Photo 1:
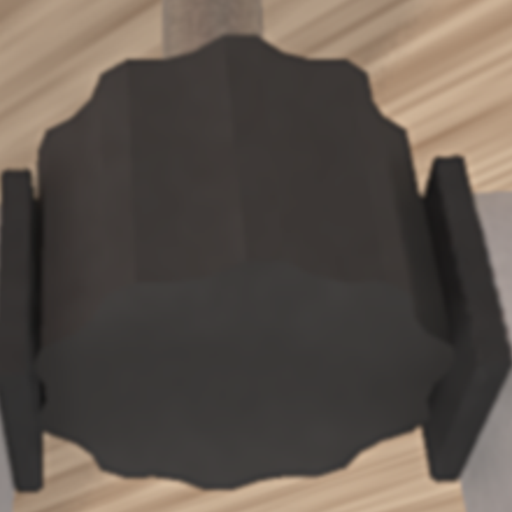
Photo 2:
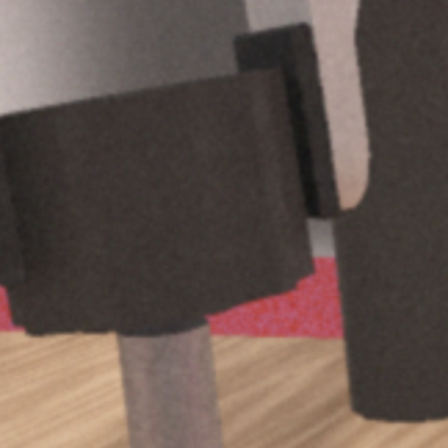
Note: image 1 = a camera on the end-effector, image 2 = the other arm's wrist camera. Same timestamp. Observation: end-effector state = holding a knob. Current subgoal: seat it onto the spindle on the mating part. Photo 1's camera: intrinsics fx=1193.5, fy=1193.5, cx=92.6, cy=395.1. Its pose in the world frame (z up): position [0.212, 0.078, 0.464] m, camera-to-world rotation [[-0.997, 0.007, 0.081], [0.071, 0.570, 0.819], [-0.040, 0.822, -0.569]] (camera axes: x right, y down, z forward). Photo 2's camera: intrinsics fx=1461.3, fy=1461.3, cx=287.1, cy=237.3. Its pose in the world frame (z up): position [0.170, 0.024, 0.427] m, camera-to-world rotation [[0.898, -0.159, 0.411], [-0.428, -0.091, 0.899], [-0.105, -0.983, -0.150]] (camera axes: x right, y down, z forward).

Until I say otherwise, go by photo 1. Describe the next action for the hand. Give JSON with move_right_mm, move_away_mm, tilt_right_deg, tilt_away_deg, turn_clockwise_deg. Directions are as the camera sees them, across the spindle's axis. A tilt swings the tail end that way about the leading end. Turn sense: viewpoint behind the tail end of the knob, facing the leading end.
{"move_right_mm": -0.2, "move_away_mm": 1.9, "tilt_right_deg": -3, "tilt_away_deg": -2, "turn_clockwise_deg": 0}
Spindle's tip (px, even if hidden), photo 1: [216, 172]
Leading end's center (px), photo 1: [219, 181]
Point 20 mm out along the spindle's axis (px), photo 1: [222, 407]
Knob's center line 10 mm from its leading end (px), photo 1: [230, 299]
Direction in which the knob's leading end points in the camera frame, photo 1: [-0.01, -0.84, 0.54]
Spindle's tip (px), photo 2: [162, 326]
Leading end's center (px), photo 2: [165, 298]
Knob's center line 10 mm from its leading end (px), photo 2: [143, 179]
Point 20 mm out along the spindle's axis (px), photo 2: [133, 88]
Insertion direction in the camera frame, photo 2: [0.11, 0.98, 0.15]
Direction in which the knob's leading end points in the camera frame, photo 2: [0.17, 0.98, 0.13]
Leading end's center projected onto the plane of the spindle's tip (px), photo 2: [168, 330]
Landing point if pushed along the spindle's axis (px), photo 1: [218, 152]
